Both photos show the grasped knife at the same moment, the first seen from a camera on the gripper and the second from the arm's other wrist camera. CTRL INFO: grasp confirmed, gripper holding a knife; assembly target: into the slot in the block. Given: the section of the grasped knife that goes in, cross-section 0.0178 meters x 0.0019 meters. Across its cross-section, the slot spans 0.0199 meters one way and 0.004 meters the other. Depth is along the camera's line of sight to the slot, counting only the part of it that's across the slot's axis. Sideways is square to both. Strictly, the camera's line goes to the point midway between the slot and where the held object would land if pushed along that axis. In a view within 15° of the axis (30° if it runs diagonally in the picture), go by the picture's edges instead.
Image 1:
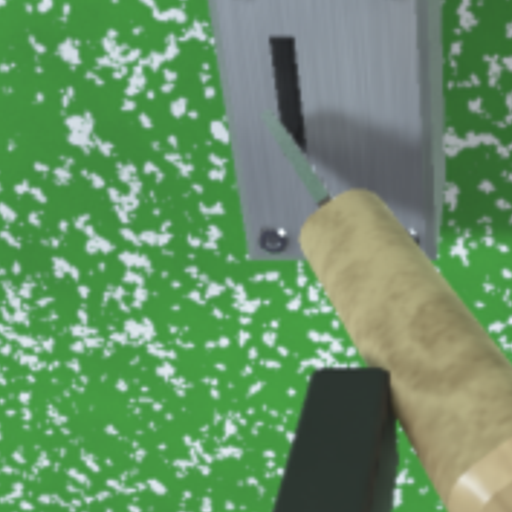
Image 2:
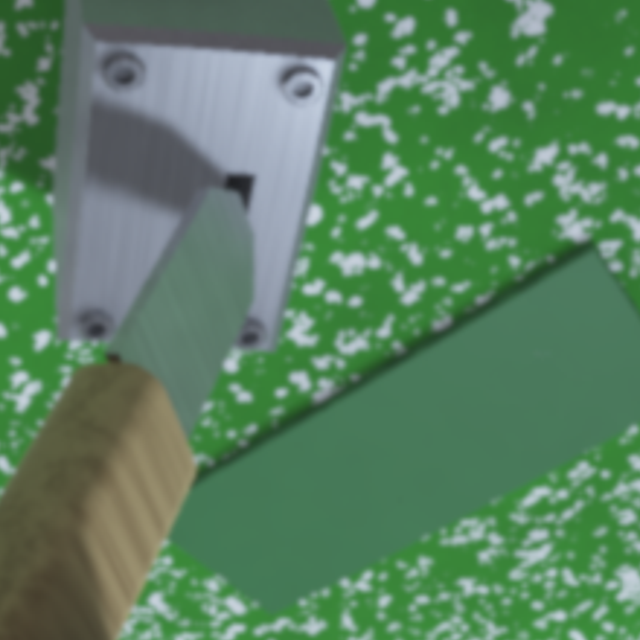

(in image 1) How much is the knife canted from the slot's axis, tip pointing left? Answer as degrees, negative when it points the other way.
+19
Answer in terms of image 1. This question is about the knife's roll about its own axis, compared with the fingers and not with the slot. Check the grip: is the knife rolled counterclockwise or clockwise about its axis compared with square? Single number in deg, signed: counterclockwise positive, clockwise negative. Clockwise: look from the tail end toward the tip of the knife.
+28
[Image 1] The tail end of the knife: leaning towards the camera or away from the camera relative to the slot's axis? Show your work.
Tip at [286, 139]
50 mm back along its center line: [377, 275]
If it were straight, that would be at [210, 293]
The difference has a component of 75.5 px towards the camera
At about 7.05 px/mm, that's 75.5 / 7.05 = 10.7 mm
Its tail end leans asin(10.7 / 50) = 12° that way, so its tip points away from the camera
Final answer: towards
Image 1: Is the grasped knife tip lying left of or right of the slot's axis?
right
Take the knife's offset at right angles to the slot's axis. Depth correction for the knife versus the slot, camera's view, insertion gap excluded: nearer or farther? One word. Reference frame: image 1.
nearer
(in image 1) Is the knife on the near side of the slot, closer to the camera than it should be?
No
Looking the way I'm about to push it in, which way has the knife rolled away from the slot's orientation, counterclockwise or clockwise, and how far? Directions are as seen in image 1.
Counterclockwise, 28°.
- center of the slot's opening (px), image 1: [289, 99]
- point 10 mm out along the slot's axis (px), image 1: [277, 120]
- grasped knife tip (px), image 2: [243, 213]
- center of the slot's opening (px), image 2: [230, 230]
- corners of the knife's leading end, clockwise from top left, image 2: [232, 193], [238, 192], [254, 233], [247, 234]
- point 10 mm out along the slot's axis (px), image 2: [239, 275]
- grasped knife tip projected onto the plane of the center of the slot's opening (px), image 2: [240, 199]
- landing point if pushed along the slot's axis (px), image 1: [290, 132]
